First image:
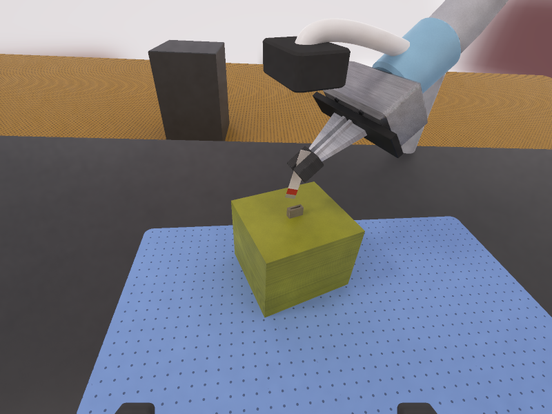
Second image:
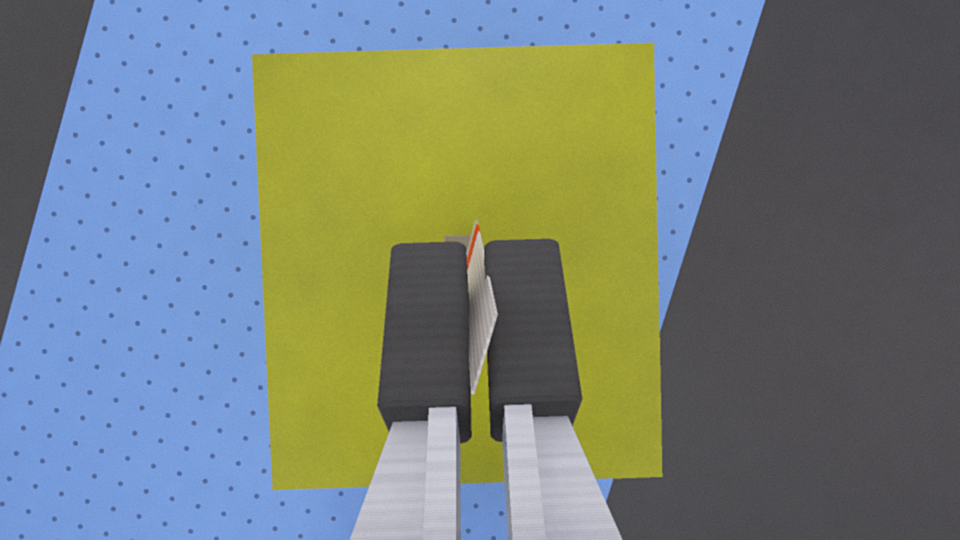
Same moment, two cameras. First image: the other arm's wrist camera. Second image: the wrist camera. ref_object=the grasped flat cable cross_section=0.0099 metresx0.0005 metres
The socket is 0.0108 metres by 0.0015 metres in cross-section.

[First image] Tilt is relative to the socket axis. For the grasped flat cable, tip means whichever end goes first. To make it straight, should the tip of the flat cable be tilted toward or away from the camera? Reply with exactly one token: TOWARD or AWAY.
AWAY
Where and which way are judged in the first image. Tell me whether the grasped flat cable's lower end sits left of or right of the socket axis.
Left
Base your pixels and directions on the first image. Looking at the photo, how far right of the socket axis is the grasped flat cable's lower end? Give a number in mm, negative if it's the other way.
-6
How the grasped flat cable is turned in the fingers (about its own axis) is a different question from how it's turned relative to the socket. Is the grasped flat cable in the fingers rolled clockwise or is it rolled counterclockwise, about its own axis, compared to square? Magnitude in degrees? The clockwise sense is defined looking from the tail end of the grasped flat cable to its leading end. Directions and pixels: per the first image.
Clockwise, 16.4°
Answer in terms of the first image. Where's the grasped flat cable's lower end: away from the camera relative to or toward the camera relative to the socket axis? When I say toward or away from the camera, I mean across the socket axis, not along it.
Toward
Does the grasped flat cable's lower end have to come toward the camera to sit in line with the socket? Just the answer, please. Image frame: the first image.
No
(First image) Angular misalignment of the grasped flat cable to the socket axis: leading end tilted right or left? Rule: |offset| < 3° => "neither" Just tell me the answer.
Left
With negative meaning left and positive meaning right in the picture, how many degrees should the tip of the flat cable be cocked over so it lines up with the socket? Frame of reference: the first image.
11.9°
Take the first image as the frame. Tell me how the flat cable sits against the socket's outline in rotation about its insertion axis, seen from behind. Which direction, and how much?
Clockwise, 16.2 degrees
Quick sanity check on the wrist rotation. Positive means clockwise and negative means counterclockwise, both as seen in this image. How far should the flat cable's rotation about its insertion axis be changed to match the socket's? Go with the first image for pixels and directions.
-16.2°
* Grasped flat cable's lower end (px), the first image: (289, 198)
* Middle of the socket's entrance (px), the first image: (295, 207)
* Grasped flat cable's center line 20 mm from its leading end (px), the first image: (296, 179)
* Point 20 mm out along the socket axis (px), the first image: (297, 190)
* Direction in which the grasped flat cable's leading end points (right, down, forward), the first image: [-0.26, 0.84, 0.48]
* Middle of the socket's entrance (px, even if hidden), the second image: (459, 270)
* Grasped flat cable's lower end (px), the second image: (470, 243)
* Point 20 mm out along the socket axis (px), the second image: (456, 275)
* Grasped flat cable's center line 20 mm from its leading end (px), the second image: (474, 274)
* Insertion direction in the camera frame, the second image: [-0.01, -0.04, 1.00]
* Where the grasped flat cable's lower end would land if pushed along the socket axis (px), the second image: (470, 244)
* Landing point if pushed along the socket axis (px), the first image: (289, 207)
